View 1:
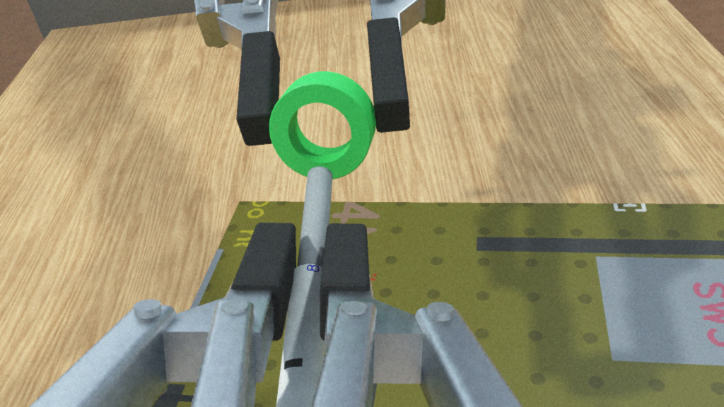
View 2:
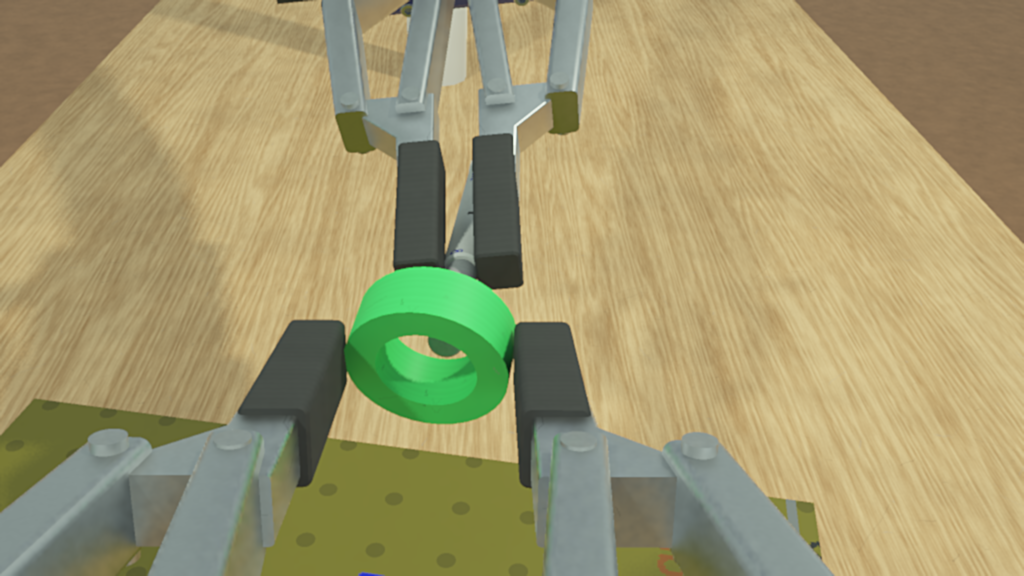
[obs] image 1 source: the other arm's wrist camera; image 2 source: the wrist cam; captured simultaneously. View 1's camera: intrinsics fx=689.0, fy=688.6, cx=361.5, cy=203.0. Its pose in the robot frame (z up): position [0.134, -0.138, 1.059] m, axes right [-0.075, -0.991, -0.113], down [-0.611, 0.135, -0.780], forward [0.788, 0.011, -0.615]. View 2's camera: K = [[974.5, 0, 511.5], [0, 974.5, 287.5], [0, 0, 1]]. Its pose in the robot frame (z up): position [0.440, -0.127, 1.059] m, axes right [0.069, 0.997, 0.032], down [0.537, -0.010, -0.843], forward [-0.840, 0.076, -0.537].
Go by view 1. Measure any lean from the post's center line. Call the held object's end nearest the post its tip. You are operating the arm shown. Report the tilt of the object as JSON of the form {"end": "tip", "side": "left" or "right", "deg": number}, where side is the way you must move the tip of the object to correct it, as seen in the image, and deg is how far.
{"end": "tip", "side": "right", "deg": 9}
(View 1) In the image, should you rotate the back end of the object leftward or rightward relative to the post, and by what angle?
Leftward, 9°
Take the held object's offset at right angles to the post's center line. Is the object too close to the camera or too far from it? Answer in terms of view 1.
Too close
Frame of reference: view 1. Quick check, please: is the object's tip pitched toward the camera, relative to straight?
Yes
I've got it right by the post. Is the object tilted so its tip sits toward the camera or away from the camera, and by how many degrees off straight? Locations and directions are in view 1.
Tip toward the camera, 19°
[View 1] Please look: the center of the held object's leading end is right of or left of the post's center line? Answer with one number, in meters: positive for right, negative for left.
-0.0013
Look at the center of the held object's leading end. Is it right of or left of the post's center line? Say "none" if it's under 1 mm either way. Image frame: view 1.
left
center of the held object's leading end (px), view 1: (319,133)
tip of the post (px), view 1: (320,174)
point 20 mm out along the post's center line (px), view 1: (324,126)
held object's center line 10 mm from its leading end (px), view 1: (326,120)
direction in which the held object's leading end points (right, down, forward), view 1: [-0.15, 0.46, -0.88]
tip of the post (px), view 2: (445,342)
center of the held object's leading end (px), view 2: (438,325)
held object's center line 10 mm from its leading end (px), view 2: (427,366)
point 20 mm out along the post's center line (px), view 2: (433,395)
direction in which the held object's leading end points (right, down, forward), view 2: [0.14, -0.69, 0.71]
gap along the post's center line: 0.0082 m
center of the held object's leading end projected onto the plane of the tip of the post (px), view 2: (443,306)
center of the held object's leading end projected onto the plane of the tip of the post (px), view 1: (317,153)
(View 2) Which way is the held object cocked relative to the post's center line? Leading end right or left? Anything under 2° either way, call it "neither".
neither
